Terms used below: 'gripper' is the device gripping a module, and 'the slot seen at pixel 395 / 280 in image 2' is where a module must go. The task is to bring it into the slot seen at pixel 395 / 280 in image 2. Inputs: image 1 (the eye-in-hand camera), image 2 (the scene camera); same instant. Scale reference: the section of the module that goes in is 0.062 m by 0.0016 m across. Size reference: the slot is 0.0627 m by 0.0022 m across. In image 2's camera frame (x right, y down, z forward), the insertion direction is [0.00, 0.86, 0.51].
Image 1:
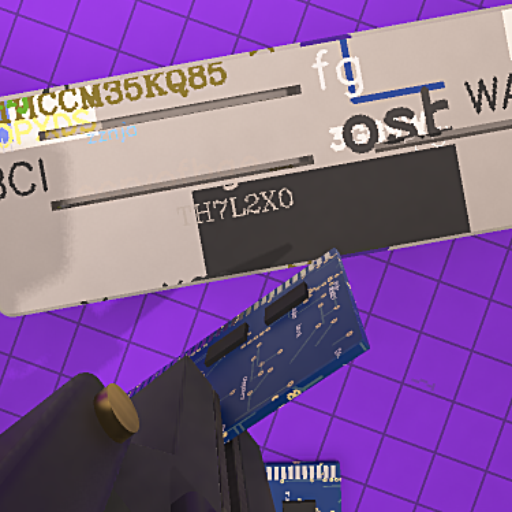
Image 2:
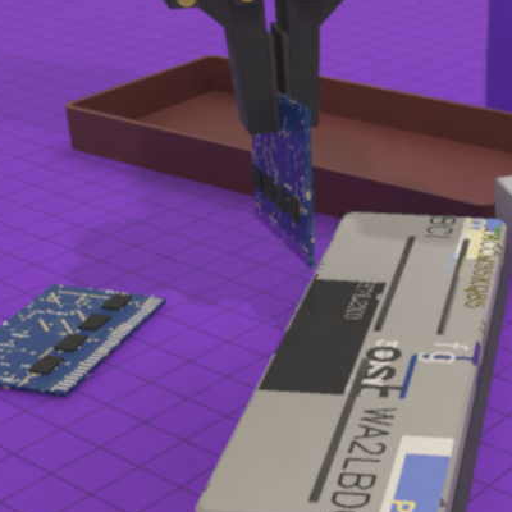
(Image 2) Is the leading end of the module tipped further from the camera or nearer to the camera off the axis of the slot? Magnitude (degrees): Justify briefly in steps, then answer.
Leading end at (282, 240)
20 mm back along its center line: (280, 168)
If it were straight, that would be at (277, 172)
The difference has a component of 4.4 px further from the camera
At about 1.3 px/mm, that's 4.4 / 1.3 = 3.4 mm
Its back end leans asin(3.4 / 20) = 10° that way, so its leading end points nearer to the camera
So: nearer, 10°
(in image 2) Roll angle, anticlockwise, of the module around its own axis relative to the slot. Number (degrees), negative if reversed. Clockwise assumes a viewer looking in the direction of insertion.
28
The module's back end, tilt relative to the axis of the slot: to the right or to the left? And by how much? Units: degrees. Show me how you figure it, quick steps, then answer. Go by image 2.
Leading end at (282, 240)
20 mm back along its center line: (280, 168)
If it were straight, that would be at (277, 172)
The difference has a component of 2.4 px to the right
At about 3.72 px/mm, that's 2.4 / 3.72 = 0.6 mm
Its back end leans asin(0.6 / 20) = 2° that way, so its leading end points to the left
So: right, 2°
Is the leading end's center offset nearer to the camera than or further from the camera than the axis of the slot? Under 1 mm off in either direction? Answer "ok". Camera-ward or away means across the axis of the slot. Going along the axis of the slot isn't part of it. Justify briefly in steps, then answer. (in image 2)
Leading end at (282, 240), slot at (395, 280)
Gap along the axis ≈ 11.6 mm
Pushed straight in, it lands at (285, 278)
Its miss has a component of 6.8 px further from the camera
Scale that way ≈ 1.51 px/mm
Offset = 6.8 / 1.51 = 4.5 mm
So: further
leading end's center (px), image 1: (218, 332)
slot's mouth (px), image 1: (182, 183)
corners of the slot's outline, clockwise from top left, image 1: (52, 201), (310, 155), (312, 164), (54, 210)
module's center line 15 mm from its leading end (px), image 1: (209, 369)
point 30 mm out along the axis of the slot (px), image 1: (180, 208)
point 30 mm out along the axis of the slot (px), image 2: (392, 179)
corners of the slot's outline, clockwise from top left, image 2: (408, 236), (415, 236), (381, 330), (372, 330)
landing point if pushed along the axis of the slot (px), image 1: (215, 311)
